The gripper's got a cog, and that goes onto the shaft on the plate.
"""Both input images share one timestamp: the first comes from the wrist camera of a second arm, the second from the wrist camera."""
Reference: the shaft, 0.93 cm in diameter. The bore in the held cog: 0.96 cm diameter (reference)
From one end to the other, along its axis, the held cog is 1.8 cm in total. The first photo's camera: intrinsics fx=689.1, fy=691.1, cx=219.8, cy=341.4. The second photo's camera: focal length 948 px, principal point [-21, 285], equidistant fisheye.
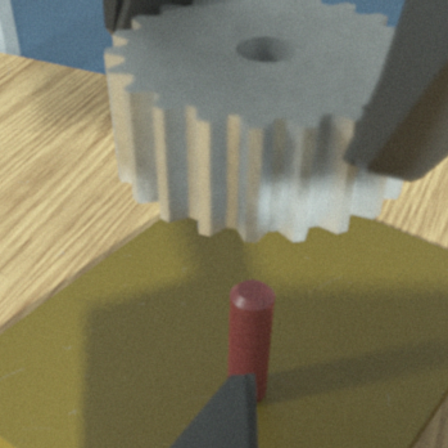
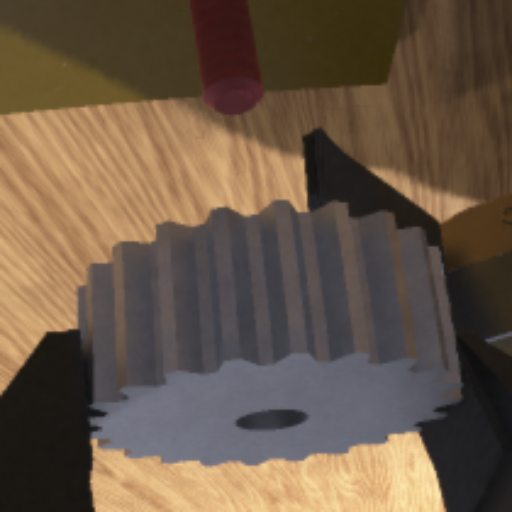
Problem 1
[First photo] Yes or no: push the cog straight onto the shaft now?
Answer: Yes. It's lined up and straight, so guide it straight on.
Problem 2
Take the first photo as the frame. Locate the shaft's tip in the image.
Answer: [252, 289]
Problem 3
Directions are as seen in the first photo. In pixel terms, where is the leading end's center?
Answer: [261, 154]
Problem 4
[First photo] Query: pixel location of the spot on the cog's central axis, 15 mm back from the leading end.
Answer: [265, 68]
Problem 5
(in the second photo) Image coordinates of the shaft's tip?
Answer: [234, 103]
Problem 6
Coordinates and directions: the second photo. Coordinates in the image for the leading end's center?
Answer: [260, 290]
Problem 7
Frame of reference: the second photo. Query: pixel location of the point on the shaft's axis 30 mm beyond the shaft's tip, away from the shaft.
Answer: [259, 286]
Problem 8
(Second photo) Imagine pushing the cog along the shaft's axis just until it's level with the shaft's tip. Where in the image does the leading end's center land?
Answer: [235, 102]
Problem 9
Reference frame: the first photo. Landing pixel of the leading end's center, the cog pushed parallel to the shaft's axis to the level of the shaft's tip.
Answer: [253, 289]
